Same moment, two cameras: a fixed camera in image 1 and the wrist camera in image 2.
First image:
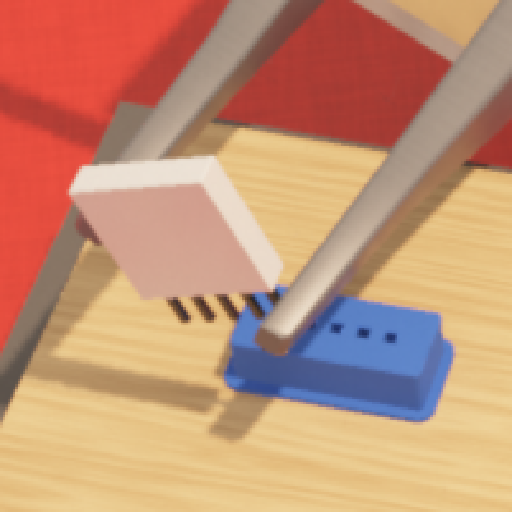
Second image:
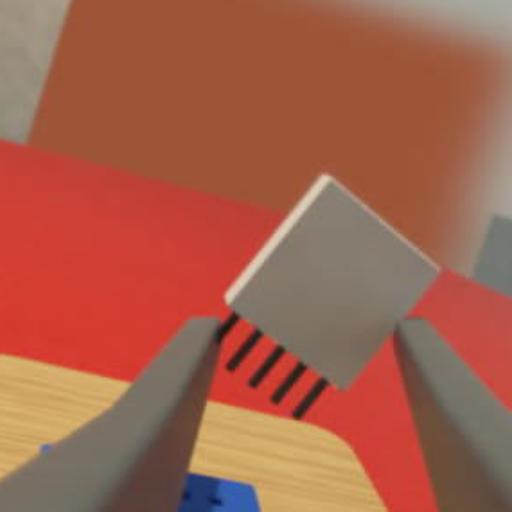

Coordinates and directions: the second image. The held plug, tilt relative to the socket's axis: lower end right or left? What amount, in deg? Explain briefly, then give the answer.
Lower end at [251, 386]
30 mm back along its center line: [358, 252]
If it were straight, that would be at [305, 224]
The difference has a component of 60.1 px right
At about 5.72 px/mm, that's 60.1 / 5.72 = 10.5 mm
Its rear end leans asin(10.5 / 30) = 20° that way, so its lower end points left
Answer: left, 20°

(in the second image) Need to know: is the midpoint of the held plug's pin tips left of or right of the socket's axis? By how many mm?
right, 9.8 mm

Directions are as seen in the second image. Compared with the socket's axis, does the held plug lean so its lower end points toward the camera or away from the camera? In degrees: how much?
toward, 5°

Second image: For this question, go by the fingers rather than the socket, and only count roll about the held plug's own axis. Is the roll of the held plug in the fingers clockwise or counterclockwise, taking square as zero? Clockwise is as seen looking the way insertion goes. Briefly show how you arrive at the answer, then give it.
Across its lower end, its midline runs from [202, 350] to [298, 419]
Square in the fingers, that would run from [202, 346] to [299, 425]
So it's rolled about 15° counterclockwise
Answer: counterclockwise

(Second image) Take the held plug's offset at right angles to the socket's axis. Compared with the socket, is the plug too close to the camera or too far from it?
Too far

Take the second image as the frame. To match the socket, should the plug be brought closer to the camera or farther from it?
Closer

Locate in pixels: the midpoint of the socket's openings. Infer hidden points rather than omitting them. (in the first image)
[335, 327]

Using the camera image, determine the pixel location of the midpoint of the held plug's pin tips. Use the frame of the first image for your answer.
[236, 317]

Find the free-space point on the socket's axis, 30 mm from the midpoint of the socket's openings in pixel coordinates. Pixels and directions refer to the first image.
[323, 217]

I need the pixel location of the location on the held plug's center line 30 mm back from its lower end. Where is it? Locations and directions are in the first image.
[158, 201]

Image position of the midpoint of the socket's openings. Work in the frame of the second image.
[153, 488]

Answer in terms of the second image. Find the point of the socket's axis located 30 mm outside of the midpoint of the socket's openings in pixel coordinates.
[213, 306]

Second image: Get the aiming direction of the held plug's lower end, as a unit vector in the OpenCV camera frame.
[-0.63, 0.78, -0.03]

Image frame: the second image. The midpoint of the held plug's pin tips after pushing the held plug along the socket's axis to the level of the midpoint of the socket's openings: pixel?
[225, 462]

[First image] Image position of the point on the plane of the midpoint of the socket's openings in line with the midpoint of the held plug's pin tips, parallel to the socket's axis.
[244, 369]
